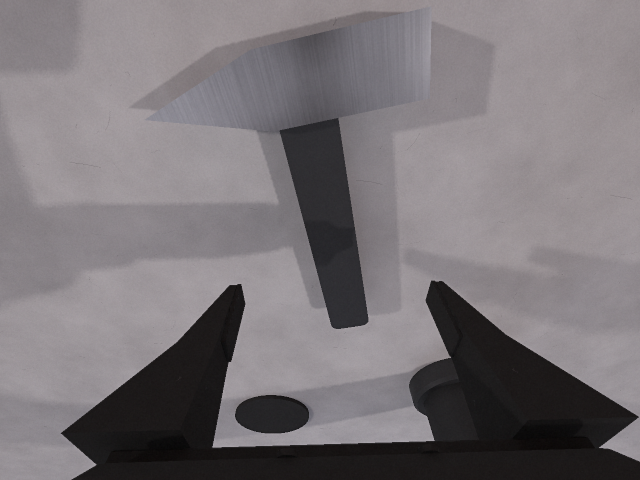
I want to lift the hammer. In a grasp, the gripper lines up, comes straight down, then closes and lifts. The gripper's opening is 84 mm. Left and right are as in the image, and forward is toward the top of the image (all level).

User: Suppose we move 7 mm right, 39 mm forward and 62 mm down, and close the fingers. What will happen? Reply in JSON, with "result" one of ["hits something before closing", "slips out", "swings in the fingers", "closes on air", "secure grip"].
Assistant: {"result": "swings in the fingers"}

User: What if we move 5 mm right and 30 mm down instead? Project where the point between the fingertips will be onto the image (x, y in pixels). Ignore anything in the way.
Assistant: (340, 251)

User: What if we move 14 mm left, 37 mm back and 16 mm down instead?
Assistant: (307, 318)

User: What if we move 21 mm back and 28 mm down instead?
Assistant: (331, 283)

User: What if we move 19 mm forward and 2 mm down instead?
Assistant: (337, 257)
